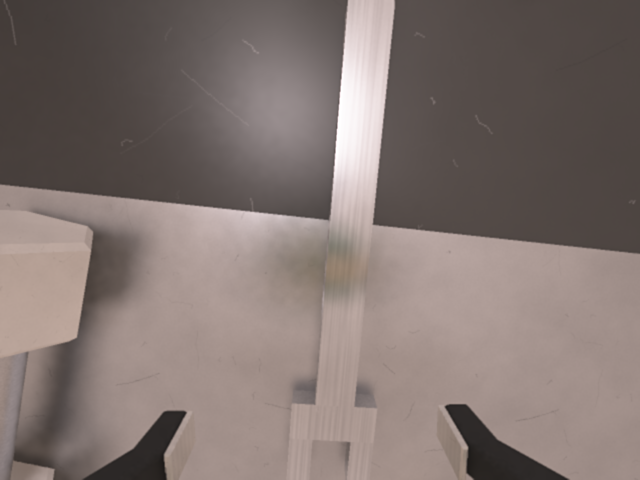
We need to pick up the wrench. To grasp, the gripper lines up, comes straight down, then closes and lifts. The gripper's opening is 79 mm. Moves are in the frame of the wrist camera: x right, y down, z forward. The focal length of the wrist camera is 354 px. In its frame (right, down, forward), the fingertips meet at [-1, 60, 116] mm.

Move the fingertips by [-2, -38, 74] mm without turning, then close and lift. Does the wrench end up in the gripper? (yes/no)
yes

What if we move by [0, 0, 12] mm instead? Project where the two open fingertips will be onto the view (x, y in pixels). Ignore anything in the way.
[206, 408] and [426, 403]

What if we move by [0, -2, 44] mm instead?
[229, 370] and [404, 367]
